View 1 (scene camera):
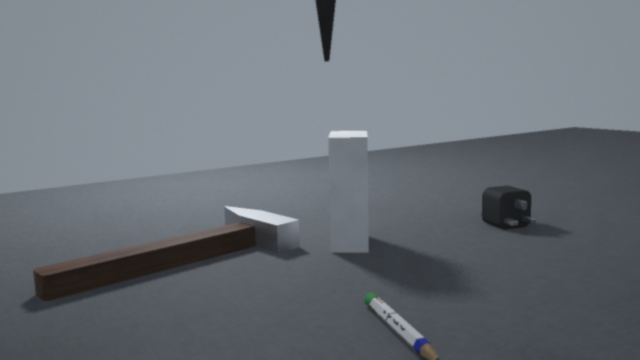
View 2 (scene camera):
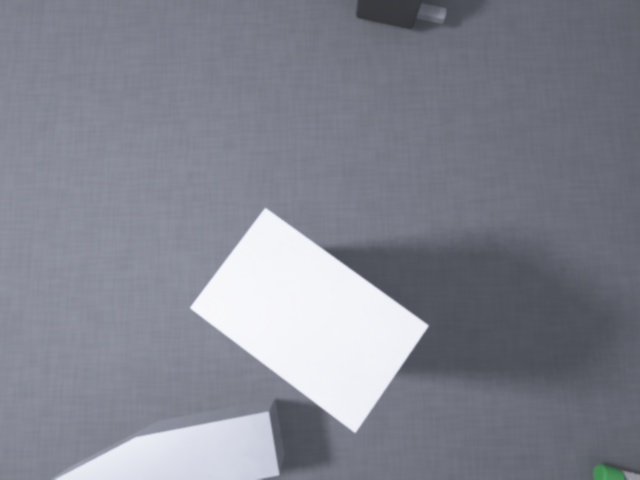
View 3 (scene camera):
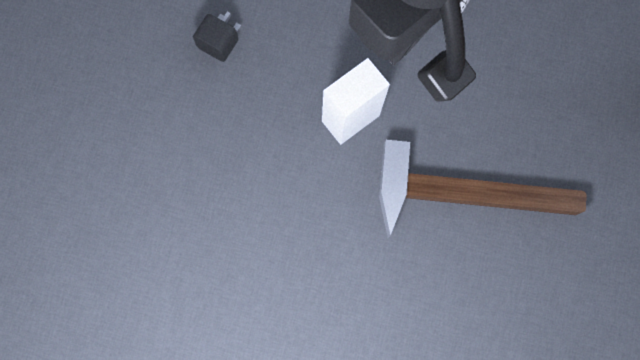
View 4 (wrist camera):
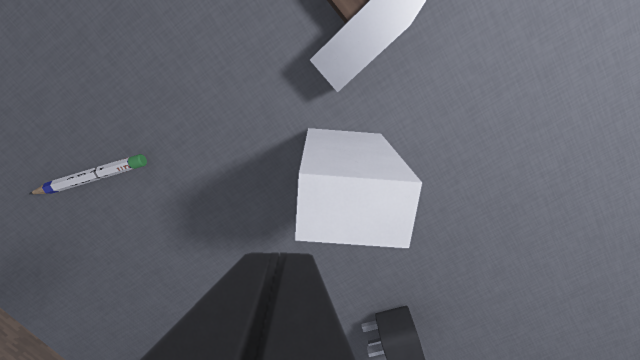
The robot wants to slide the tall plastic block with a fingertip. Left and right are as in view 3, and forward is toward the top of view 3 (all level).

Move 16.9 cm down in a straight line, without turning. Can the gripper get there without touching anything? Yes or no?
No
